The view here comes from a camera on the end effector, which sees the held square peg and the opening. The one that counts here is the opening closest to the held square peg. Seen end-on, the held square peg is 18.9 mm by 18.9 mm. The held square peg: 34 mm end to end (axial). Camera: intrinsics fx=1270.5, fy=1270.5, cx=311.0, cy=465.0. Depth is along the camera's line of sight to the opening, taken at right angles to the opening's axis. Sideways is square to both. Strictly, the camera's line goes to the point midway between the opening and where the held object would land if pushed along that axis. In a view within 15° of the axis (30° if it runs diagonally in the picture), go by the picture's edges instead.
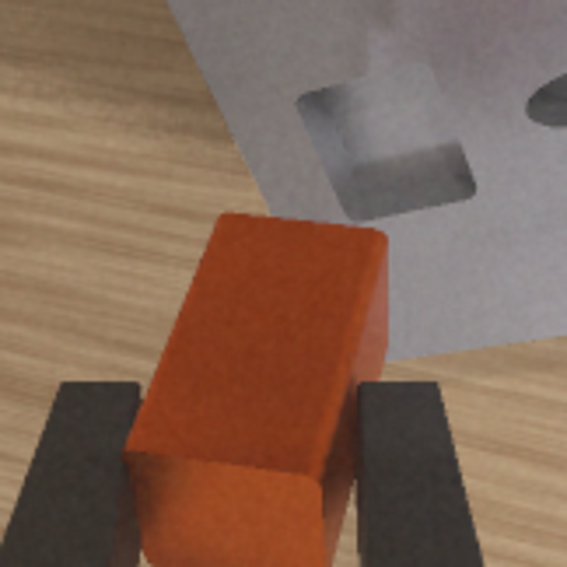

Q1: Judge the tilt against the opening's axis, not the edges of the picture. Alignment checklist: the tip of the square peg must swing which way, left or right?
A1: right
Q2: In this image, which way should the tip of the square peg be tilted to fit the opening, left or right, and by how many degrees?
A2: Right, 9 degrees
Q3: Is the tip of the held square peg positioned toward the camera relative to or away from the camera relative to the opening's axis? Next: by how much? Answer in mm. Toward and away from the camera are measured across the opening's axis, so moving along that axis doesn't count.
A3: toward, 0.1 mm
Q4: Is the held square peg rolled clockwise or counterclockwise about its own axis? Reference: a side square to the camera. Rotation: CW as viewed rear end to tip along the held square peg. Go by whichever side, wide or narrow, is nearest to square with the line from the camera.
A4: counterclockwise
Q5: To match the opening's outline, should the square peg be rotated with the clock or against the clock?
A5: against
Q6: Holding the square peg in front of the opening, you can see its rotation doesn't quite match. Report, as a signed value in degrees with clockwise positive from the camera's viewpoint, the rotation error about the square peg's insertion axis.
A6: +24 degrees
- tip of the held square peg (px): (305, 286)
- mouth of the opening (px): (386, 147)
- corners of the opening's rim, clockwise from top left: (291, 97), (428, 58), (480, 196), (349, 224)
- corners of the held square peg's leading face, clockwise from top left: (215, 210), (389, 229), (388, 356), (231, 336)
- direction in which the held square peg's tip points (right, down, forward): [0.22, -0.76, 0.61]
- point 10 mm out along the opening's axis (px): (362, 187)
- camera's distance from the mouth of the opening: 16.8 cm
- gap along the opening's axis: 31.4 mm
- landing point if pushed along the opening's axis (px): (387, 146)
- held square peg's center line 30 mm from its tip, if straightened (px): (200, 464)
